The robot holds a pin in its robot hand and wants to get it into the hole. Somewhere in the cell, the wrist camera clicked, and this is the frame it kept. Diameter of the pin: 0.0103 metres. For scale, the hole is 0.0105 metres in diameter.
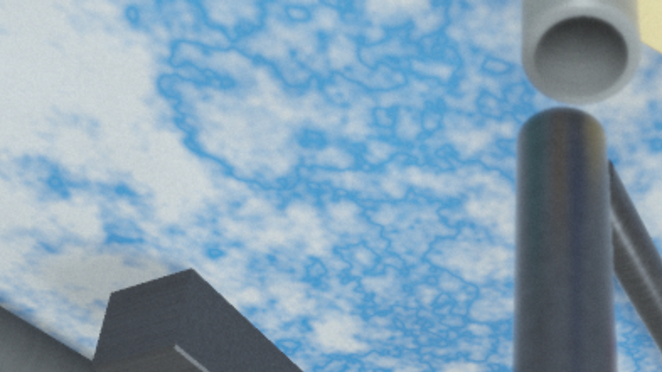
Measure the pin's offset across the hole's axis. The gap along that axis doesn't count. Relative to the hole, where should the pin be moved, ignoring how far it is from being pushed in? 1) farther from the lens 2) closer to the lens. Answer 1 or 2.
2

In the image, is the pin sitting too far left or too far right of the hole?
Left
